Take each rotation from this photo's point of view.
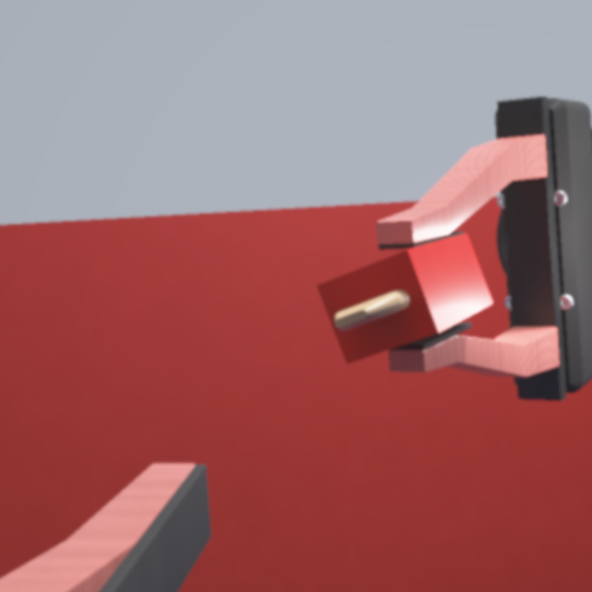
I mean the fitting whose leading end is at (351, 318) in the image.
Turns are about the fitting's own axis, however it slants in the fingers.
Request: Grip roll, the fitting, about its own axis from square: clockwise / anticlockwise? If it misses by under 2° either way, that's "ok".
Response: Anticlockwise
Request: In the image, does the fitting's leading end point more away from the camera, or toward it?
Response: Toward
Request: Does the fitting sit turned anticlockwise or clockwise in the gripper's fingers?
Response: Anticlockwise
